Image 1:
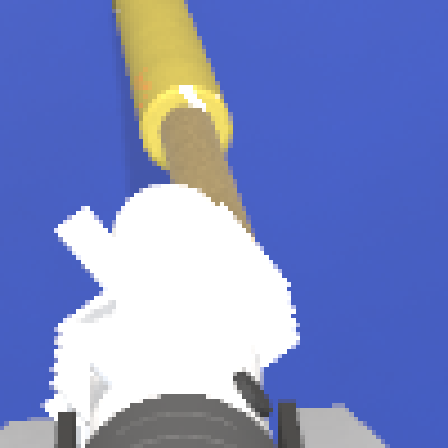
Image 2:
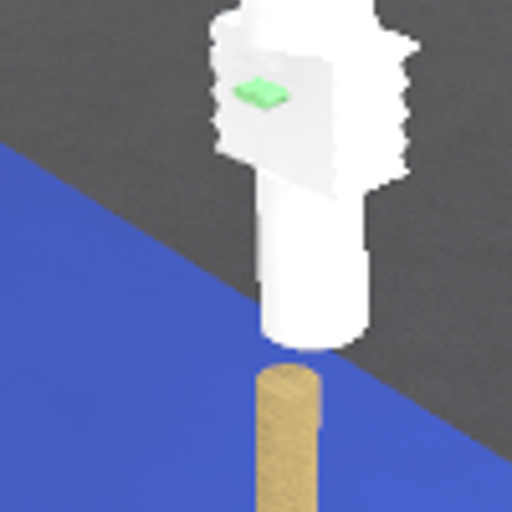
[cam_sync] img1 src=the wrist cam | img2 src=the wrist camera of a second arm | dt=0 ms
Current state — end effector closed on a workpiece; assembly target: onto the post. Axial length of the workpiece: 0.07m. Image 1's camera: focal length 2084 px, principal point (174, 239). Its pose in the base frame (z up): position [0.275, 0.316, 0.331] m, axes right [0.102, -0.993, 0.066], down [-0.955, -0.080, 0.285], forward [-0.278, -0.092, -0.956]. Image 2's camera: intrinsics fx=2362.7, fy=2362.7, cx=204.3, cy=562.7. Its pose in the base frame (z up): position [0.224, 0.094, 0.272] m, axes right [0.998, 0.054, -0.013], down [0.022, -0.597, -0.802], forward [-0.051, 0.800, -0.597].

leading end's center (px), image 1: (169, 237)
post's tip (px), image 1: (225, 259)
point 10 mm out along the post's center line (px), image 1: (235, 292)
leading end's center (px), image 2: (313, 326)
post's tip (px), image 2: (287, 381)
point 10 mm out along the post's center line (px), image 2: (288, 293)
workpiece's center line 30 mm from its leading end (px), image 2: (306, 43)
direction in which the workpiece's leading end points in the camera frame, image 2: [0.05, 0.83, 0.56]
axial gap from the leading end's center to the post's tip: 2.9 mm
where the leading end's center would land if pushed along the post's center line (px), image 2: (313, 351)
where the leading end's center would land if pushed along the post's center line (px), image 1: (167, 229)
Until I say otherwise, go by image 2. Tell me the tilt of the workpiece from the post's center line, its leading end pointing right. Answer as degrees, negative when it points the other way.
+2
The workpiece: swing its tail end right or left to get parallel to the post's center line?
right
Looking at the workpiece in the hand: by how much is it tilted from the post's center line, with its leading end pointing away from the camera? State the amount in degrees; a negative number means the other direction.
-3
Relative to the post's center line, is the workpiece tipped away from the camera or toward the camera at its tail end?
away
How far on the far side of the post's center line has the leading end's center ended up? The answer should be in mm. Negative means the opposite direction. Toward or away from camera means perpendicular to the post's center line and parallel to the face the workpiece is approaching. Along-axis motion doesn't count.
+5.7
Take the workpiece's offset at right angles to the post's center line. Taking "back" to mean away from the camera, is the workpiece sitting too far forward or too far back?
too far back
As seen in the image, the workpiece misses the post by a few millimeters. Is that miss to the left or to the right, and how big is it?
To the right, 2.5 mm
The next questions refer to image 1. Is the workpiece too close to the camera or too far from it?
Too close
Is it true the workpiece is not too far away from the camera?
Yes
